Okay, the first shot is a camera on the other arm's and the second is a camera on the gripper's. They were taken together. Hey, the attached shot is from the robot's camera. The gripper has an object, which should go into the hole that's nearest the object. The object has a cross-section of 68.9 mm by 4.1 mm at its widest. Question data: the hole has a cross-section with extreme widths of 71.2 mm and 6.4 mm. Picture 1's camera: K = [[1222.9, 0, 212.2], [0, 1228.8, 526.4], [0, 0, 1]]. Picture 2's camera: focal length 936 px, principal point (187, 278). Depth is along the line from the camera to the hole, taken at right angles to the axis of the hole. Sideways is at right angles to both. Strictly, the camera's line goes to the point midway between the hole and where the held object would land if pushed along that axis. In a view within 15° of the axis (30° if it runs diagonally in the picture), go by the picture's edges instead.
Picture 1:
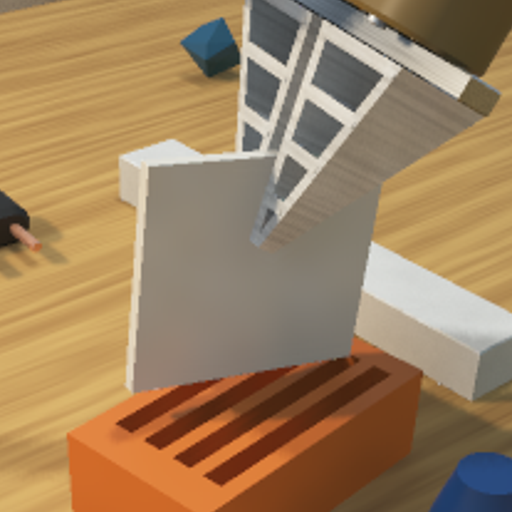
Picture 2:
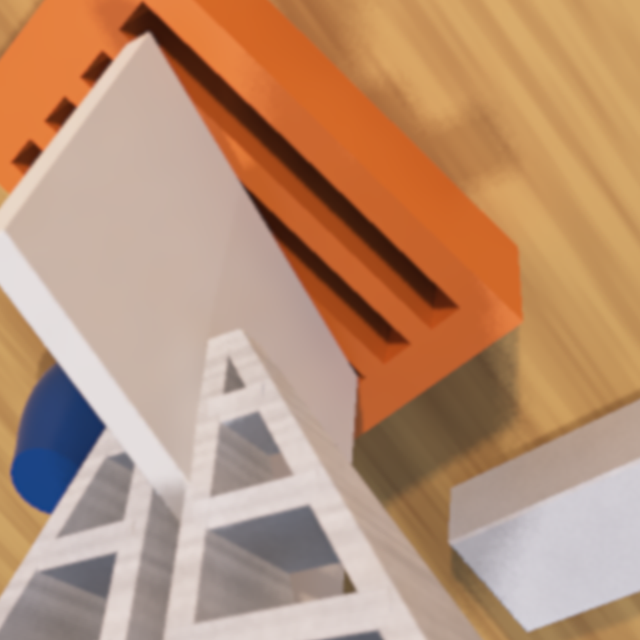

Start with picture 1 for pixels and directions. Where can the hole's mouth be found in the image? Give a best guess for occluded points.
(242, 390)
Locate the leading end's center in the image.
(242, 371)
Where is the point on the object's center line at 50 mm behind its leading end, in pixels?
(265, 194)
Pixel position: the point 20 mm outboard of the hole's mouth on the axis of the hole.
(245, 327)
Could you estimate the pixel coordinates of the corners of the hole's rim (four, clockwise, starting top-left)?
(142, 440), (315, 337), (332, 345), (160, 450)
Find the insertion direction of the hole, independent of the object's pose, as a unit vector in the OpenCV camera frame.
[-0.02, 0.76, 0.65]
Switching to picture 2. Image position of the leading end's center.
(251, 223)
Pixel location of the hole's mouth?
(248, 212)
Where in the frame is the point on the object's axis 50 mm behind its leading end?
(193, 426)
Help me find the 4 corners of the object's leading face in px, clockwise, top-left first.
(126, 44), (149, 31), (357, 376), (335, 383)
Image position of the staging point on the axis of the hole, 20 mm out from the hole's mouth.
(219, 264)
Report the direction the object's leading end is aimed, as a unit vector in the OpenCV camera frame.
[0.19, -0.52, 0.83]
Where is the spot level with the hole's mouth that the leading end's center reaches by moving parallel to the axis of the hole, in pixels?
(257, 211)
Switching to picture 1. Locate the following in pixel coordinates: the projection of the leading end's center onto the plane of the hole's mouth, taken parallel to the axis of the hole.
(241, 387)
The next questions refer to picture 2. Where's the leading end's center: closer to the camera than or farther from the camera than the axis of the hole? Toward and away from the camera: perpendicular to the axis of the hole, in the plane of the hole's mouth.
closer
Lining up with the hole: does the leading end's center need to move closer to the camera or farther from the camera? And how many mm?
farther, 1.1 mm
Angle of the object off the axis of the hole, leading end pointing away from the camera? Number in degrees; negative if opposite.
-2
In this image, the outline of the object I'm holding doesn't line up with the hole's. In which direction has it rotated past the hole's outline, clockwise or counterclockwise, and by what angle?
Clockwise, 19°.
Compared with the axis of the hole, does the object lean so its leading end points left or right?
left
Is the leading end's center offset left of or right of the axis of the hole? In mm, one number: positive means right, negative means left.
1.3
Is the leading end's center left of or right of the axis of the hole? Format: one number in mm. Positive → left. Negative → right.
-1.3
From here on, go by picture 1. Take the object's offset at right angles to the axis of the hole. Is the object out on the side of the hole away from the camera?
Yes
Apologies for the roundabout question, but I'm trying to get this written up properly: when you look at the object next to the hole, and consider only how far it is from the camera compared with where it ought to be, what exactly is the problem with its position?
It's too far from the camera
